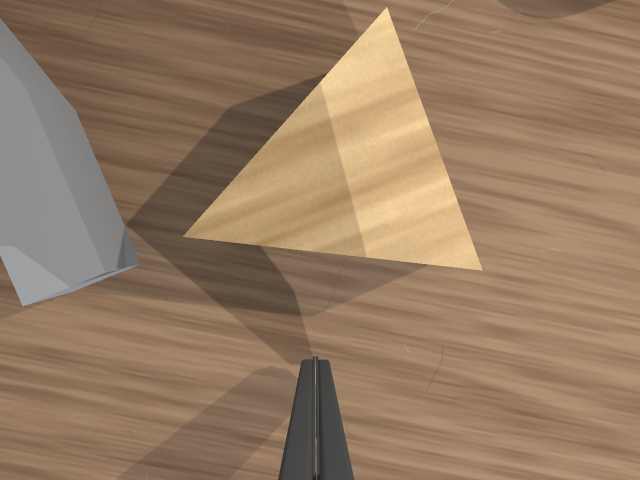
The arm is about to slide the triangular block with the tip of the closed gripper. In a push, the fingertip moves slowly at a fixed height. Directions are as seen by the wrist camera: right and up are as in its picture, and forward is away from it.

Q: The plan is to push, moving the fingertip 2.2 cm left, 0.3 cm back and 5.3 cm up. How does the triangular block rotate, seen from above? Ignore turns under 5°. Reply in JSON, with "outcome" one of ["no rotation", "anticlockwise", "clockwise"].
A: {"outcome": "clockwise"}

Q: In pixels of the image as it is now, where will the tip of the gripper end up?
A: [245, 204]

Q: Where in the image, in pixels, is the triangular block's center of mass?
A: [346, 179]

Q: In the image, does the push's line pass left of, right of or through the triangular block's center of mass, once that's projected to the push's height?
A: Left of it

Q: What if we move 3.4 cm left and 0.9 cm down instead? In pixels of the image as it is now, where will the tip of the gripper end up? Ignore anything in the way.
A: [206, 402]
